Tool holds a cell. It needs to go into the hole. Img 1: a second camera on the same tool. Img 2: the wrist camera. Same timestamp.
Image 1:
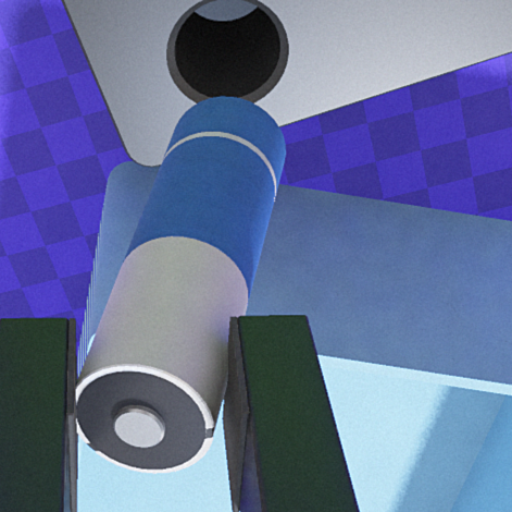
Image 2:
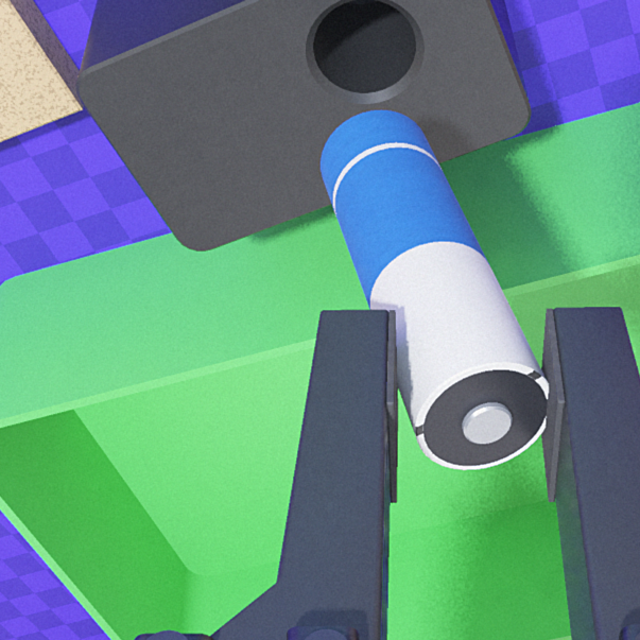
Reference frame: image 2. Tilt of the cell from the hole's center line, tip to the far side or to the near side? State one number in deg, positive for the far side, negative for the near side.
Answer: 3

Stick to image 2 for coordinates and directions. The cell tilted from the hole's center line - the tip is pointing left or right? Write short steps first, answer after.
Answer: Tip at [374, 159]
50 mm back along its center line: [454, 346]
If it were straight, that would be at [389, 367]
The difference has a component of 66.0 px right
At about 7.32 px/mm, that's 66.0 / 7.32 = 9.0 mm
Its rear end leans asin(9.0 / 50) = 10° that way, so its tip points left
So: left

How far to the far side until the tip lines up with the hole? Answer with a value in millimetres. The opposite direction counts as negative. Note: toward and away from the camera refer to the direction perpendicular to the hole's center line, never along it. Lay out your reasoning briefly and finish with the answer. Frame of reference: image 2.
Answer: Image 2: tip at [374, 159], hole at [365, 51]
Image 1: tip at [228, 147], hole at [227, 54]
Let g be the gap along the axis, d the offset away from image 2's camera, and s the offset to the right in image 2
s ≈ 0.3 mm
In image 2 it looks 17.2 mm out along the axis: 0.49 g + 0.87 d = 17.2
In image 1 it looks 14.3 mm out along the axis: 0.42 g - 0.91 d - 0.06 s = 14.3
Solving: g = 34.6 mm, d = 0.3 mm
So: -0.3
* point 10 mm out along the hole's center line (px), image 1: [228, 78]
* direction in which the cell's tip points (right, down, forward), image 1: [0.25, -0.67, 0.69]
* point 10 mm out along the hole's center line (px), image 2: [367, 79]
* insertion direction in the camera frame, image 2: [-0.06, -0.72, 0.70]
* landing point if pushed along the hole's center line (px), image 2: [366, 52]
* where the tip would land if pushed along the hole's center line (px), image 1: [225, 53]
